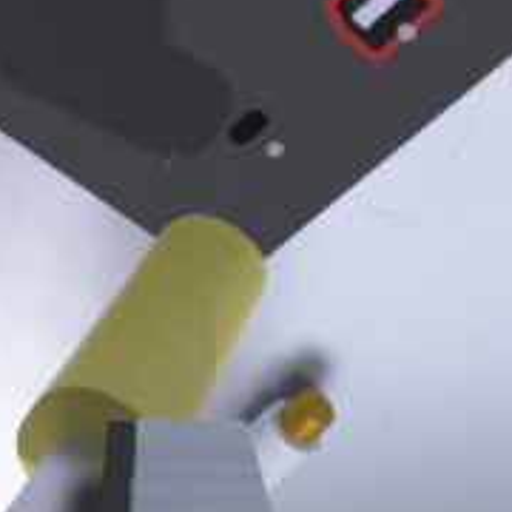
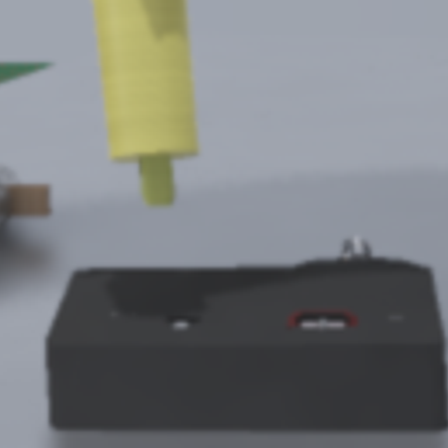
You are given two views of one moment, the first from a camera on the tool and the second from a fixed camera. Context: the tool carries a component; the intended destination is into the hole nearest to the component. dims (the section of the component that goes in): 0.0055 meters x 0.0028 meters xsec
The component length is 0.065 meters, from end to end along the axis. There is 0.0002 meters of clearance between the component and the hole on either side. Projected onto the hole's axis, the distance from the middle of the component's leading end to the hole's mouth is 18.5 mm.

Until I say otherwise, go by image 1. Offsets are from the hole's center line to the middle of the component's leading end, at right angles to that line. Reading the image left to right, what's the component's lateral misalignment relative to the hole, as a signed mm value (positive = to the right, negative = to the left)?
-2 mm
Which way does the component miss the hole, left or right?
left
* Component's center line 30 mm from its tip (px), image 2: (141, 22)
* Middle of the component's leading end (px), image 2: (159, 206)
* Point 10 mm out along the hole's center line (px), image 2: (179, 258)
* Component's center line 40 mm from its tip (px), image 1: (96, 447)
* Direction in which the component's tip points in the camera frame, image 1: [0.34, -0.57, 0.75]
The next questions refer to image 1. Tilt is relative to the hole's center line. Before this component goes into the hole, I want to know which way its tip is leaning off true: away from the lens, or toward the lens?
Away from the lens
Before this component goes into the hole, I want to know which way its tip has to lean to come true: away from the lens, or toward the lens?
Toward the lens
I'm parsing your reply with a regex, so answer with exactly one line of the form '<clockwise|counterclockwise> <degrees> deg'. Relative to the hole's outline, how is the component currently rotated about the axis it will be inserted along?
counterclockwise 11 deg
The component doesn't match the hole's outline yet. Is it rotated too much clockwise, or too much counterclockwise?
It's rotated too much counterclockwise.
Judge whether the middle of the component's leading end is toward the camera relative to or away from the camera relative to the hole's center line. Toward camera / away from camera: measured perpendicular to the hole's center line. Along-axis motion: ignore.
Away
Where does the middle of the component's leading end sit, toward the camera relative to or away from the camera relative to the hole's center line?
Away
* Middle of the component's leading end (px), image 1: (227, 238)
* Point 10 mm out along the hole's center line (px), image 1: (245, 178)
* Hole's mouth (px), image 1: (248, 127)
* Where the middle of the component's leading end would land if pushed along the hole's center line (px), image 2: (166, 320)
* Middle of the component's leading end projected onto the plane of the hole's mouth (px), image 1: (234, 141)
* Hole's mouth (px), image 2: (183, 319)
